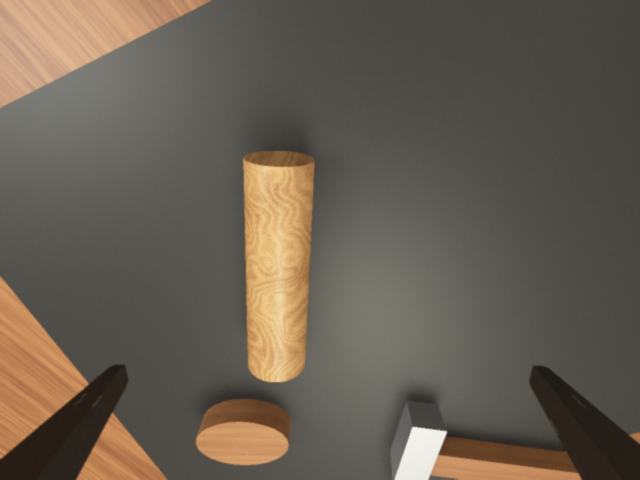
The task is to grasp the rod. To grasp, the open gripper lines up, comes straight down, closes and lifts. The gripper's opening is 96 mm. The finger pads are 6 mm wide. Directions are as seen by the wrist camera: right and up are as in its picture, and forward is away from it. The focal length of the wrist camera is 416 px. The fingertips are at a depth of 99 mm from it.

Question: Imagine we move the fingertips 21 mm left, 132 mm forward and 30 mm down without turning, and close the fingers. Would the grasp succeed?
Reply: Yes

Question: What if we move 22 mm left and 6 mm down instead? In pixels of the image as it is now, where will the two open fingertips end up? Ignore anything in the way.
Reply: [37, 395] and [439, 397]

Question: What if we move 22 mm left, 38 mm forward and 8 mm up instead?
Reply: [112, 312] and [403, 313]
